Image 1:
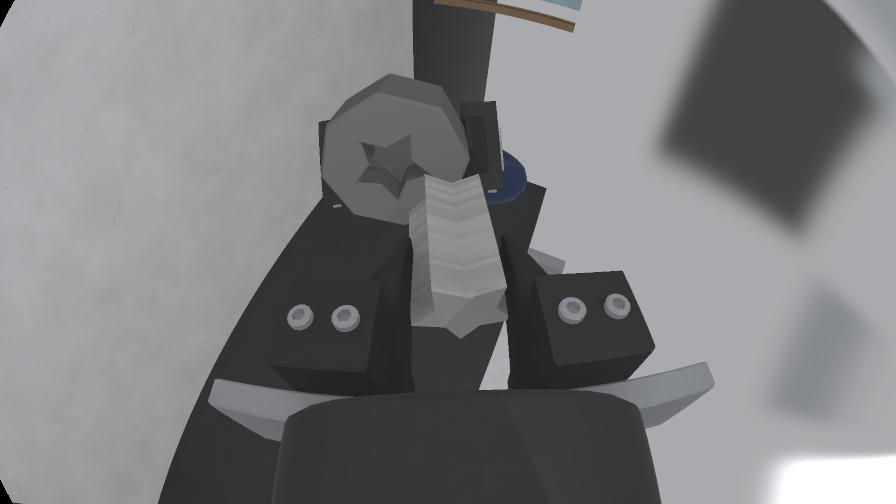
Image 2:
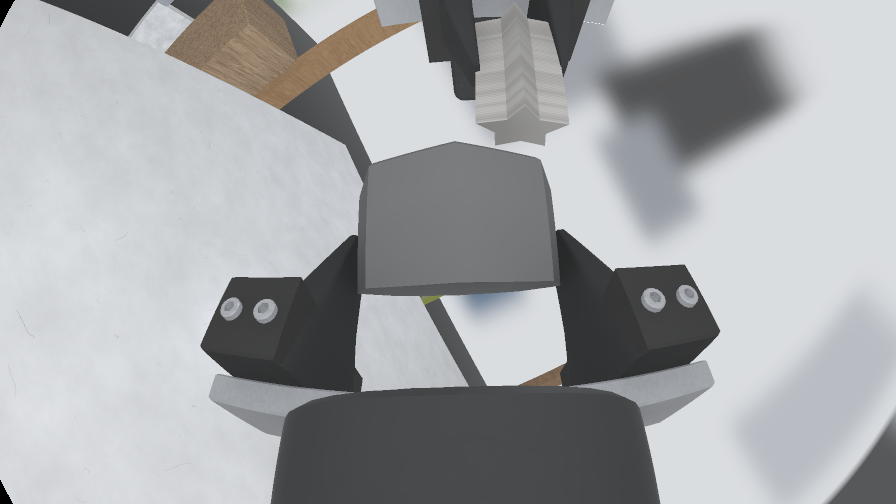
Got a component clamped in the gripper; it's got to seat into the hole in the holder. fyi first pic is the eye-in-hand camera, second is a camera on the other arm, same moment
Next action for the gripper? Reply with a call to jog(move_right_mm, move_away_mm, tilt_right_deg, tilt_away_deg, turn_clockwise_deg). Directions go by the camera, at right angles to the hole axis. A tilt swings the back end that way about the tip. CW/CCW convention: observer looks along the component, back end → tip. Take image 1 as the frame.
jog(-21.0, -1.0, -4, -4, -8)
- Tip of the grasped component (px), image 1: [449, 201]
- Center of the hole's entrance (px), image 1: [390, 169]
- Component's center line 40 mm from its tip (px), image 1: [464, 312]
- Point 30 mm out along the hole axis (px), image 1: [377, 223]
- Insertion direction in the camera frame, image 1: [-0.04, -0.71, 0.70]
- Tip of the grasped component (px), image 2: [522, 130]
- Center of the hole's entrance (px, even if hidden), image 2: [453, 187]
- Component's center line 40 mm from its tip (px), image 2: [514, 31]
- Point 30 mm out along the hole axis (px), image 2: [450, 102]
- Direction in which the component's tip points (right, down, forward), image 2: [-0.02, 1.00, -0.08]
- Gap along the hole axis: 15.4 mm
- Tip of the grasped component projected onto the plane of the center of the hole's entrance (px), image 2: [528, 178]
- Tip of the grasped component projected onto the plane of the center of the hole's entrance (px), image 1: [448, 176]
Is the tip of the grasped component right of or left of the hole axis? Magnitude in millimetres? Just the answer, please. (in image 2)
Right, 20.8 mm
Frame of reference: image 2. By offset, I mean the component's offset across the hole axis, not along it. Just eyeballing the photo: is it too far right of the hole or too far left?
It's too far right.
